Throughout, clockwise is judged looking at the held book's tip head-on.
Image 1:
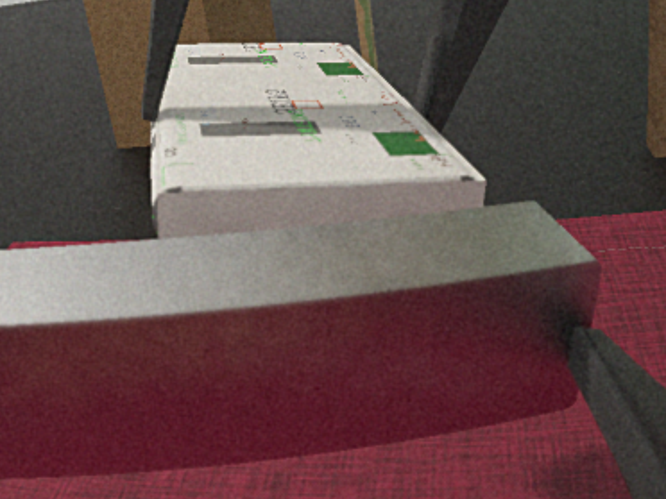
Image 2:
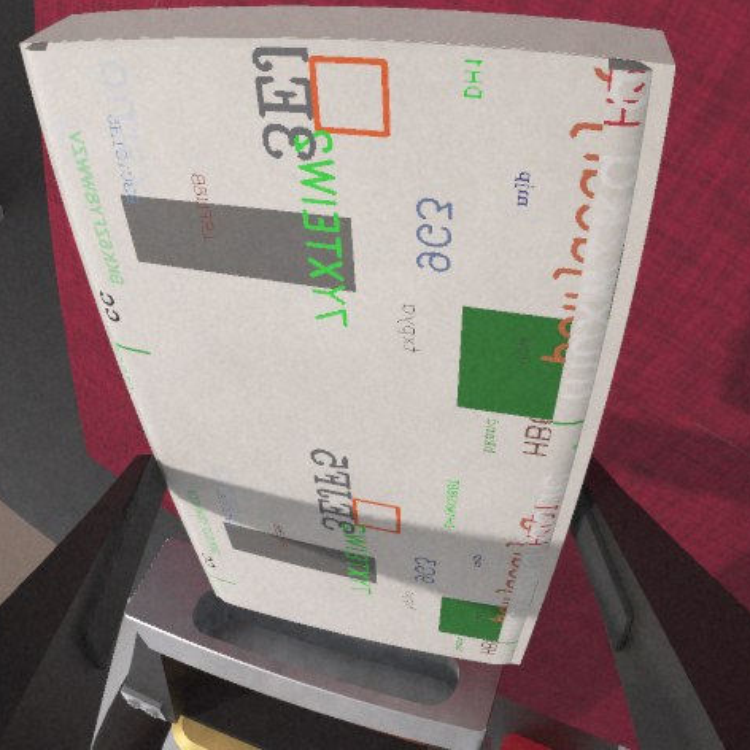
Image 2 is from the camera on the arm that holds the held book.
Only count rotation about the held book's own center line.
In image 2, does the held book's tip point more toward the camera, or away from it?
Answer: Away
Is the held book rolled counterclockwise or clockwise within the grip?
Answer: Counterclockwise
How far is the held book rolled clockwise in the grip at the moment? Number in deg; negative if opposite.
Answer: -17
